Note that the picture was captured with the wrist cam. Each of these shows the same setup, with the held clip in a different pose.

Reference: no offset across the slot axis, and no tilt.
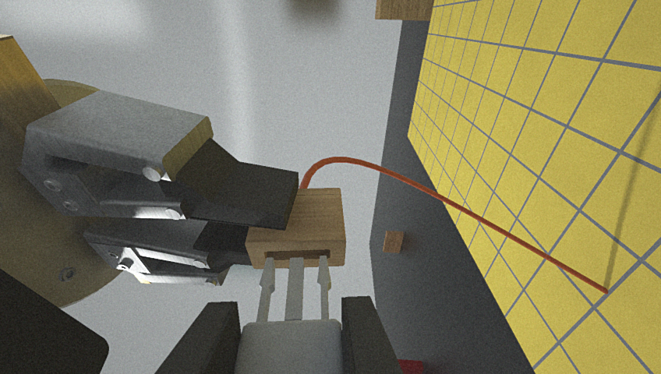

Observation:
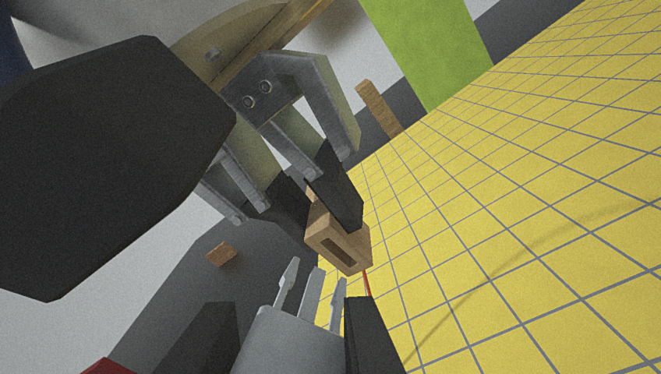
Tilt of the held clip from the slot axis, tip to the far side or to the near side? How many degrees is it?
far side, 7°
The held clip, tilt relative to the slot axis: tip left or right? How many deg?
right, 7°
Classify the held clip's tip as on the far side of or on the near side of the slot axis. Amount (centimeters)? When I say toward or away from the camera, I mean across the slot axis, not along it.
near side, 1.63 cm
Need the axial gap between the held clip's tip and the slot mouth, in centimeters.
2.19 cm

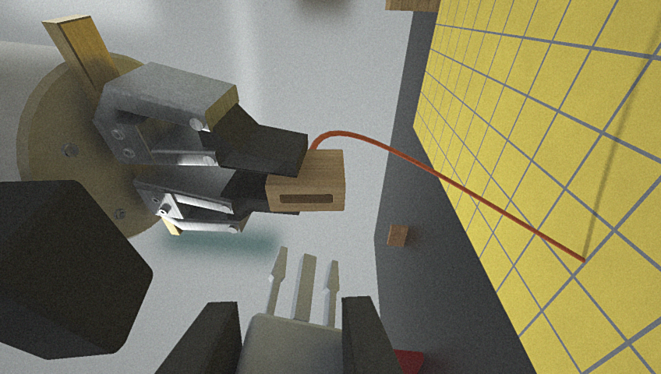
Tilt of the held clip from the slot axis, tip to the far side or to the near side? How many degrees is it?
near side, 4°
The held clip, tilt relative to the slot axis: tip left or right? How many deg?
right, 4°
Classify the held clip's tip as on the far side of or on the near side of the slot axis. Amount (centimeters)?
near side, 0.27 cm
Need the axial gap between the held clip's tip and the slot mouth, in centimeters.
2.78 cm

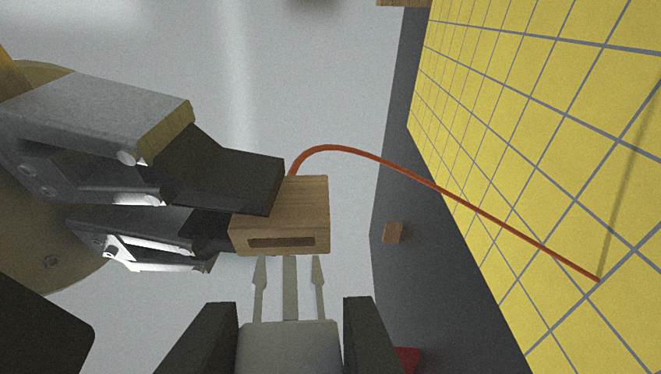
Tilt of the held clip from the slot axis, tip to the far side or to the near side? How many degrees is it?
near side, 1°
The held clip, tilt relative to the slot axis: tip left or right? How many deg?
left, 5°
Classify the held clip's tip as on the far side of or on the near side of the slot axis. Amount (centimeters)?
far side, 0.20 cm
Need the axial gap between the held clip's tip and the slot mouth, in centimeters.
0.43 cm

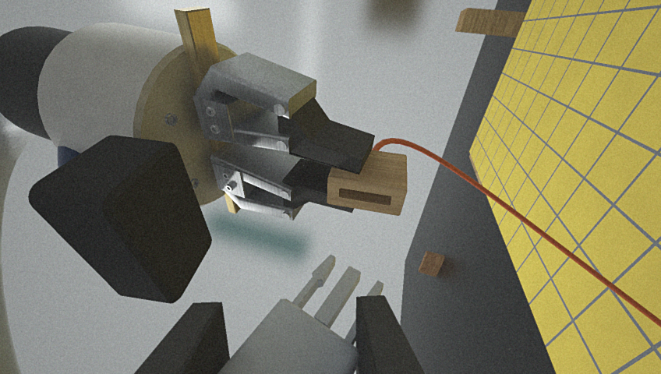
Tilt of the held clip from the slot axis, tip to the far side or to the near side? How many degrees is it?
far side, 1°
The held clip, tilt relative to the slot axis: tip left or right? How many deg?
right, 21°
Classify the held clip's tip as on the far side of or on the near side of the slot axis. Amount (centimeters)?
far side, 0.17 cm
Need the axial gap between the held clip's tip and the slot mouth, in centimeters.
3.30 cm

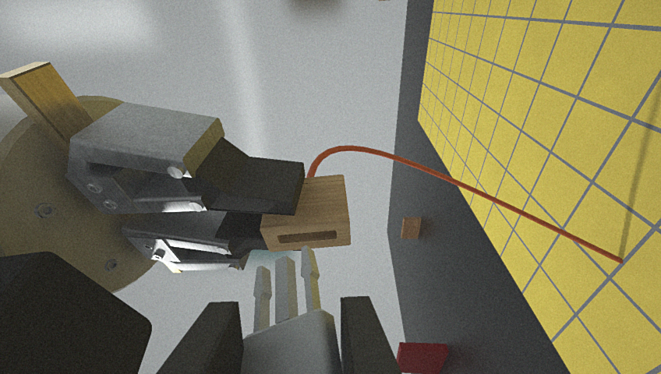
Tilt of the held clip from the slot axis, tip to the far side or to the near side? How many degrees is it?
0°
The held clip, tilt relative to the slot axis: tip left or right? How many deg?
left, 6°
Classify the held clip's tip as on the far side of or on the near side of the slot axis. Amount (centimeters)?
near side, 0.35 cm
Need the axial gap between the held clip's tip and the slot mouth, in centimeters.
1.13 cm

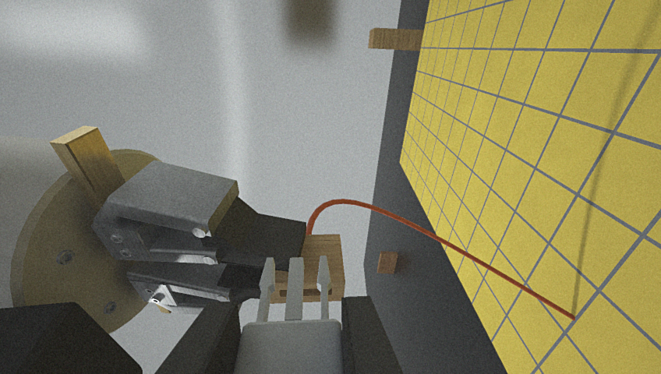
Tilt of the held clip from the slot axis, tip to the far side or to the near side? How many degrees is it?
near side, 4°
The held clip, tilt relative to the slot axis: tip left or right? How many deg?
0°
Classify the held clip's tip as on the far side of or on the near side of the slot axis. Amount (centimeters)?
near side, 2.75 cm
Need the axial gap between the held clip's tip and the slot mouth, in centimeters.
0.56 cm
